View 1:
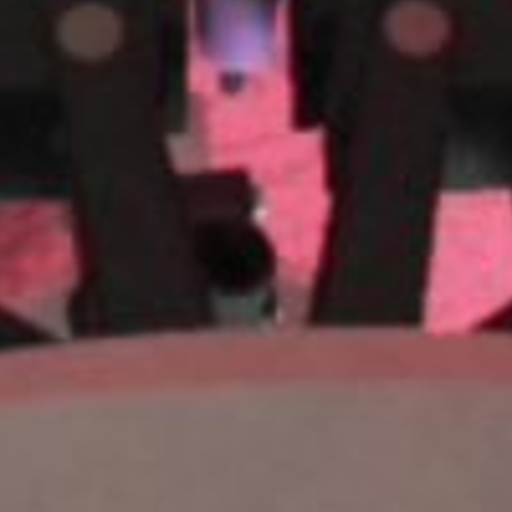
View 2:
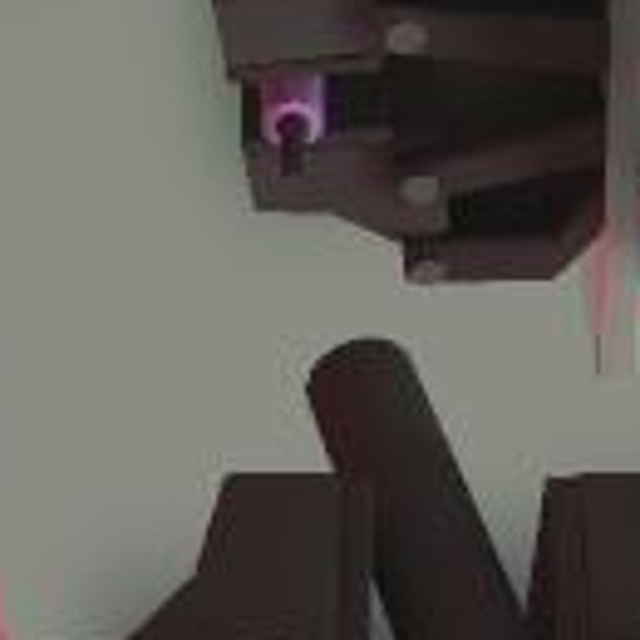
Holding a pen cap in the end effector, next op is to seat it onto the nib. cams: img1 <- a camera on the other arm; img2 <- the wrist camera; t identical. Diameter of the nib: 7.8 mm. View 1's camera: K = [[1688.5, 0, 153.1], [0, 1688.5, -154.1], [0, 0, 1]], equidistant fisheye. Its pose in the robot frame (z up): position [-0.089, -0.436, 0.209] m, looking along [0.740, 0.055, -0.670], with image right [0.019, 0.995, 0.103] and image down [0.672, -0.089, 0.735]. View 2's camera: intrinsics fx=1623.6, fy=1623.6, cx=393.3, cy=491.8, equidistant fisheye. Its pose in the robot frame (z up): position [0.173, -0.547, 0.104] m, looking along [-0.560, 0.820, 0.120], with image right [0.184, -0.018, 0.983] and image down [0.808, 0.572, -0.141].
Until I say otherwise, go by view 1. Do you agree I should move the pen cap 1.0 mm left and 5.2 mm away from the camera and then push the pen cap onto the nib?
No. Swing the pen cap's back end 9° right and 13° away from the camera, pivoting on its leading end. Then make that move, and push it straight on.
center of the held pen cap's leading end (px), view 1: [228, 252]
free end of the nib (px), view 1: [231, 86]
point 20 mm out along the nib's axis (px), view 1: [225, 175]
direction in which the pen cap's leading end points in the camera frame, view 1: [0.16, -0.74, -0.66]
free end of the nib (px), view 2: [295, 181]
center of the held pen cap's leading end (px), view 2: [359, 380]
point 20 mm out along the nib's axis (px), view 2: [302, 316]
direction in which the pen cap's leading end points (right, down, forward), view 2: [-0.27, -0.67, 0.69]
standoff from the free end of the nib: 28.8 mm
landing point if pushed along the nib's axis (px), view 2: [343, 179]
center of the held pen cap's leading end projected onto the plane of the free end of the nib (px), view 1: [238, 137]
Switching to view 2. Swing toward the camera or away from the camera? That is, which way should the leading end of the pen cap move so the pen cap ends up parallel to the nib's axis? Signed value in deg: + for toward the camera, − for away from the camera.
11
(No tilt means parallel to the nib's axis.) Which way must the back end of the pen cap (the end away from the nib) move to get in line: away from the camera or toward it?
Away from the camera
